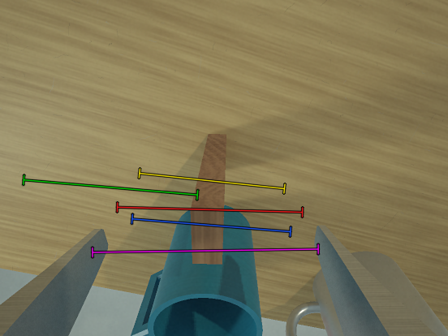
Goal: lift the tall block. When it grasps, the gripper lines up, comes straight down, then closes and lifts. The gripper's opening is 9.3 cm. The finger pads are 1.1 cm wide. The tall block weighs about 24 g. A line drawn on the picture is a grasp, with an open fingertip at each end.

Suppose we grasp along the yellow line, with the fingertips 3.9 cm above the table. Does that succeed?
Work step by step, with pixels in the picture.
Open fingertips: (139, 173) and (284, 188)
Way in: clear.
The fingers overlap it by 5.6 cm from their tips.
Width at the pads: 1.4 cm
Once gripped, the pads press on it head-on.
Weight: about 24 g
Center of mass: (213, 183), 0.3 cm horizontally from the middle of where it's gripped
The pads can hold that.
Answer: Yes
